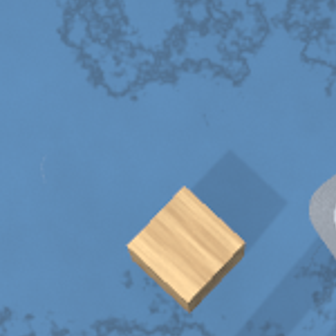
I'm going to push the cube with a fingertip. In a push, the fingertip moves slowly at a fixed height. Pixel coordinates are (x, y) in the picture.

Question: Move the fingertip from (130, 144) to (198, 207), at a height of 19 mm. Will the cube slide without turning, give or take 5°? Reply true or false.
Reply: false
